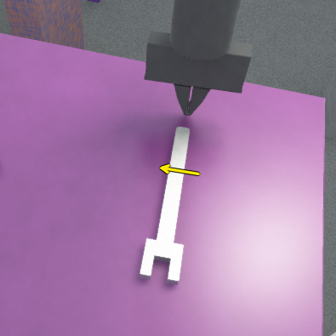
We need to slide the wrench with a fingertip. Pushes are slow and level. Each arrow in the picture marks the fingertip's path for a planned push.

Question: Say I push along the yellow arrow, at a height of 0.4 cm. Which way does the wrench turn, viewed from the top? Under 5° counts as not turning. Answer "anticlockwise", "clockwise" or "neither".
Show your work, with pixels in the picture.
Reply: The push goes from [198, 173] to [161, 167].
In the picture, it goes mostly left.
The center of mass is at [171, 201].
The push's line passes above the center of mass.
Pushing left, above the center of mass, turns it counterclockwise.
Answer: anticlockwise
